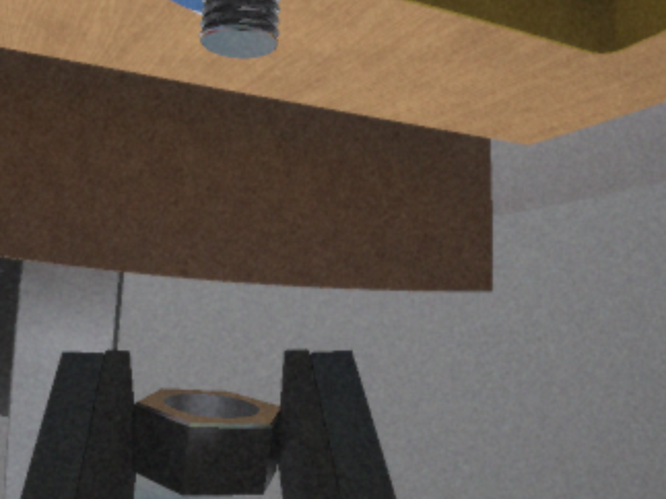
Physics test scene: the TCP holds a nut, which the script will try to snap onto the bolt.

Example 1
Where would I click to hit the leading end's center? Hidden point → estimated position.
[211, 405]
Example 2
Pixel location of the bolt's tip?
[238, 45]
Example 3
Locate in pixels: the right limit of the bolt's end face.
[277, 47]
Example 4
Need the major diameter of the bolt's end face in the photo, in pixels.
78
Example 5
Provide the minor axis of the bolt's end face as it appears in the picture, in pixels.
29
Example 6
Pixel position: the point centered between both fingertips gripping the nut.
[207, 402]
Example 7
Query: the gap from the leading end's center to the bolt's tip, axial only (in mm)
34.7
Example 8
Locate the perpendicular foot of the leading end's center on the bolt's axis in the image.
[213, 411]
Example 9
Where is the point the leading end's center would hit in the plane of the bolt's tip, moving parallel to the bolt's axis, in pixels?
[236, 57]
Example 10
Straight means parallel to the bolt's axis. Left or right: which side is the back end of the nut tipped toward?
Left
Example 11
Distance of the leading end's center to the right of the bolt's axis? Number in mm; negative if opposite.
-0.2
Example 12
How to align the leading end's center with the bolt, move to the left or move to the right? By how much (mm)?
0.2 mm right
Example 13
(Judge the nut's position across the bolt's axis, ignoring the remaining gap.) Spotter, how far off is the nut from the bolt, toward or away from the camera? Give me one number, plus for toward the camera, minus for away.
-3.4 mm
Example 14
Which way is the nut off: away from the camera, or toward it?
away
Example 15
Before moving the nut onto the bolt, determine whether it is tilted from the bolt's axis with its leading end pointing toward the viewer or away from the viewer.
Toward
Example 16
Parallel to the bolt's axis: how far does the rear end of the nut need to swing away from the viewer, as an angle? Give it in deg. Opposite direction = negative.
-5
